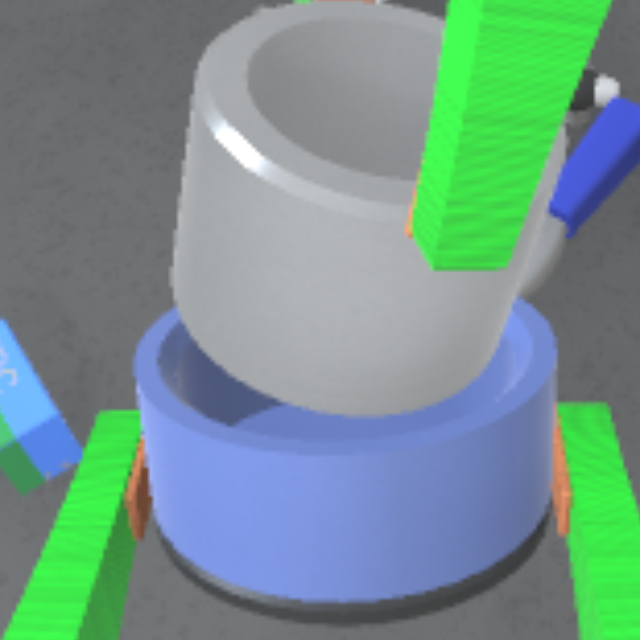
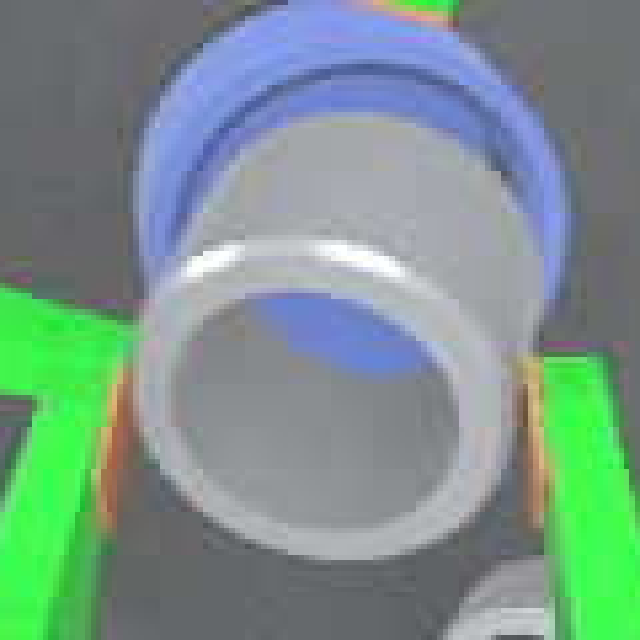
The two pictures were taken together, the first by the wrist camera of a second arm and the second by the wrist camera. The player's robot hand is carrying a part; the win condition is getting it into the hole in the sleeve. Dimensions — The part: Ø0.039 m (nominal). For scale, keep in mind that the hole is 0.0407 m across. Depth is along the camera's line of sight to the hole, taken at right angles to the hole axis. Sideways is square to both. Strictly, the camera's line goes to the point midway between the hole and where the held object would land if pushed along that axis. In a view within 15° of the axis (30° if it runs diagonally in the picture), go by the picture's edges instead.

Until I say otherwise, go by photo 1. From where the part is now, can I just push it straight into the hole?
No. Tilt the part's tail end 12° left and 19° away from the camera, pivoting on its leading end. Move the part 1 mm away from the camera. Then push it straight in.
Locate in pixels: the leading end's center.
(339, 289)
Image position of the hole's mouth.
(344, 344)
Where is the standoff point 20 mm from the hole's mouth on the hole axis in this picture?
(337, 186)
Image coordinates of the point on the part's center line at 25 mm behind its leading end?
(380, 116)
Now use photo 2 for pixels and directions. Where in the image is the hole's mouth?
(359, 246)
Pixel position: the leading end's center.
(367, 269)
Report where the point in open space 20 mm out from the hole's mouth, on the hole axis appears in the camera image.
(393, 319)
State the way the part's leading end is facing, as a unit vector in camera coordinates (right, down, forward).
[0.18, -0.42, 0.89]
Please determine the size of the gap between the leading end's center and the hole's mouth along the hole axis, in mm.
8 mm
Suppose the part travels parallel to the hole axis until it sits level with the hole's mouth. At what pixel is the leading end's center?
(355, 244)
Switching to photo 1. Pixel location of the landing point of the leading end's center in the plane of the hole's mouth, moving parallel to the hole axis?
(342, 346)
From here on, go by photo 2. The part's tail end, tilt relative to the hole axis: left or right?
left
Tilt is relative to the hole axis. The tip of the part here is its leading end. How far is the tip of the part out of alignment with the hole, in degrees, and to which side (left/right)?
22 degrees, right
